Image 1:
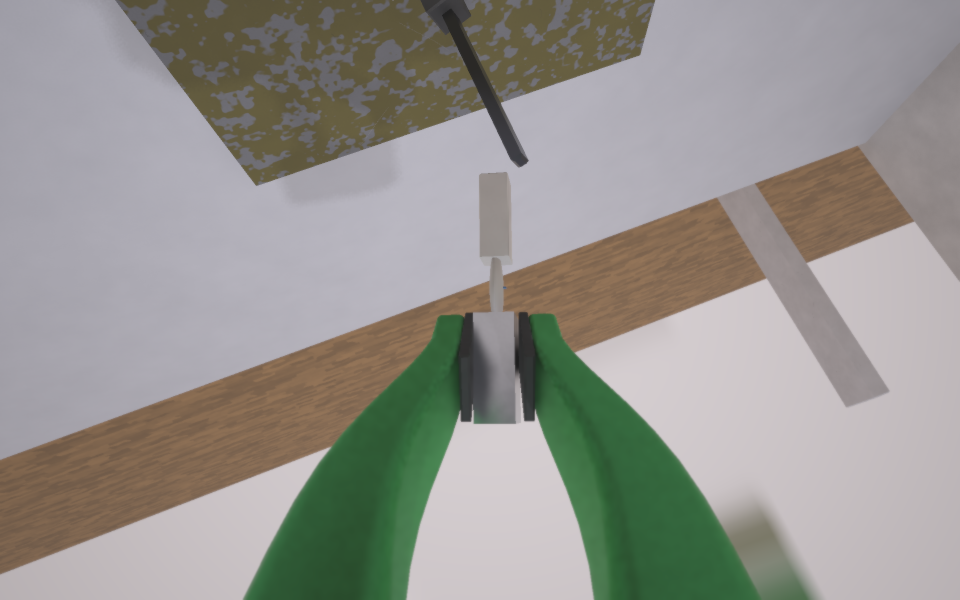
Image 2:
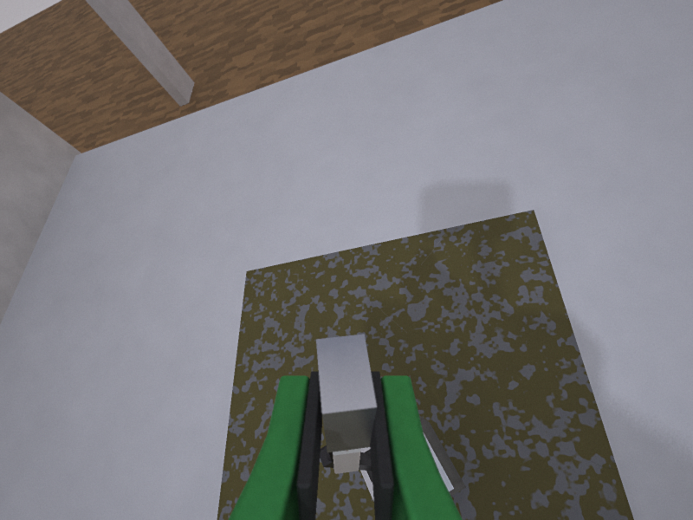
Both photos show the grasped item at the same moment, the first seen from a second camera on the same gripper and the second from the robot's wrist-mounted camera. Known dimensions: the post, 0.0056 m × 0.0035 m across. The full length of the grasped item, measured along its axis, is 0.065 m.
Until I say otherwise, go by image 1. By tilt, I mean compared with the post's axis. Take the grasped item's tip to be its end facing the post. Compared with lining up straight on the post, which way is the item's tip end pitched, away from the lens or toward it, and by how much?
Toward the lens, 5°
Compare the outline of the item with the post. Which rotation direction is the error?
Clockwise
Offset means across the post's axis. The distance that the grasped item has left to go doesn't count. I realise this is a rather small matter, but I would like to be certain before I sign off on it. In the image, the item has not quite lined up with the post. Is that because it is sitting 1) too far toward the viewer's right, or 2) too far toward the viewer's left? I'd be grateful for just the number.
2
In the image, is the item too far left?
Yes
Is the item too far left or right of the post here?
left
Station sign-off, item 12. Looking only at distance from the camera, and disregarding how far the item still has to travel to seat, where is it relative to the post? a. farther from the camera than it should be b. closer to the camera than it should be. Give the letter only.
b
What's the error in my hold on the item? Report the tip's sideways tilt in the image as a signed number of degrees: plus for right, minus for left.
22°
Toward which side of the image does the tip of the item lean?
Right
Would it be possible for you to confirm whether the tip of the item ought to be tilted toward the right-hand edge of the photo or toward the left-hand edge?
It ought to be tilted toward the left-hand edge.
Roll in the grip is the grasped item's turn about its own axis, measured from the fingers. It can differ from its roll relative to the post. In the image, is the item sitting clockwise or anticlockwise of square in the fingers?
anticlockwise
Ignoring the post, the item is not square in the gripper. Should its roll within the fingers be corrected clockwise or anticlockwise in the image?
Clockwise
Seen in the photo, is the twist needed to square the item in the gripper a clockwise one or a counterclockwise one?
It's a clockwise twist.
